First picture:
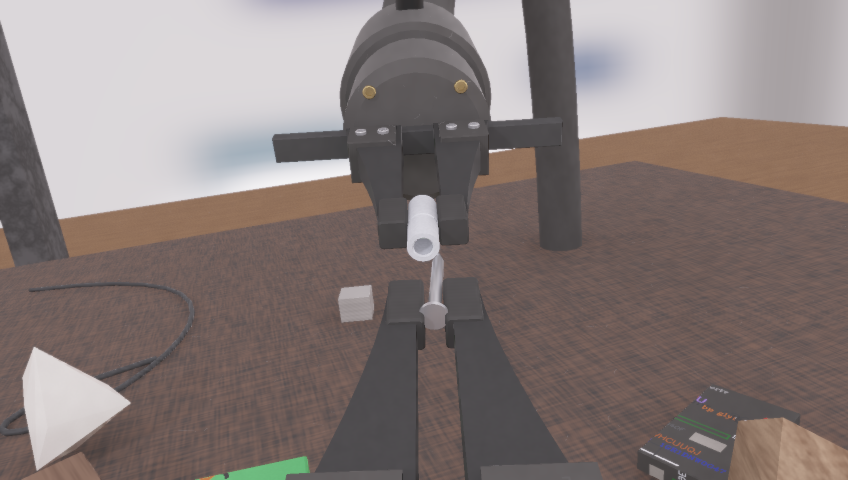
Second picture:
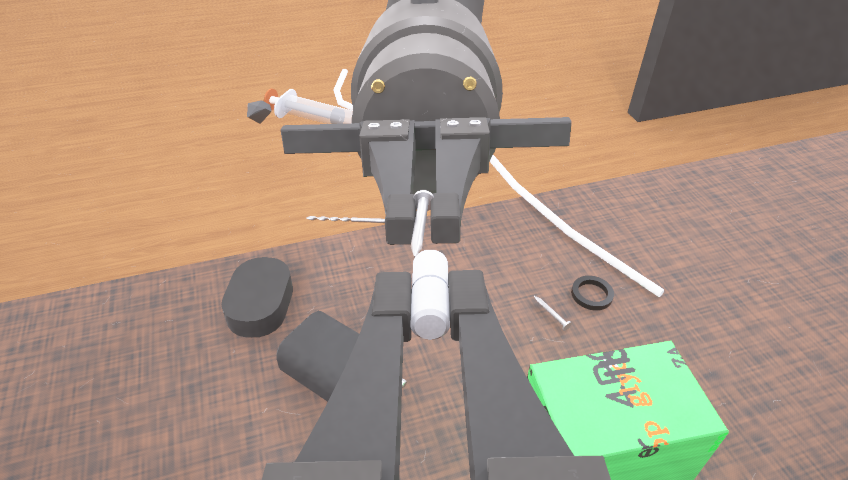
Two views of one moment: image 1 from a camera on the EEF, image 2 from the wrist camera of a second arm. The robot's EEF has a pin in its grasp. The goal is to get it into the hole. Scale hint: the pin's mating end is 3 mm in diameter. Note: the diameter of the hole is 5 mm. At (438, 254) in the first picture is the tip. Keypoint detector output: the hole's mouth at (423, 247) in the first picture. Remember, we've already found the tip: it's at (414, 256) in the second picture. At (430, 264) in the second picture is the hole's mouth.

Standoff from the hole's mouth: 3.7 mm
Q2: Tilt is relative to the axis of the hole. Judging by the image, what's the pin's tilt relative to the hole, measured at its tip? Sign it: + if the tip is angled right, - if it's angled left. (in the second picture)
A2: -4°
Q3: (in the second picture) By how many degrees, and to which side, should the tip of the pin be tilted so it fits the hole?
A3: 4° to the right
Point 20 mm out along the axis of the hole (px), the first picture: (424, 291)
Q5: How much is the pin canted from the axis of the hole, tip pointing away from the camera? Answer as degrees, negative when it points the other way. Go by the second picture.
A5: 3
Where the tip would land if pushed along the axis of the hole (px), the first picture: (438, 246)
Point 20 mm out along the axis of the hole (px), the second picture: (430, 224)
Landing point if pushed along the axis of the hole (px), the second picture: (414, 264)
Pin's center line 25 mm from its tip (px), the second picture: (422, 205)
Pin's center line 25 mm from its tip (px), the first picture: (434, 308)
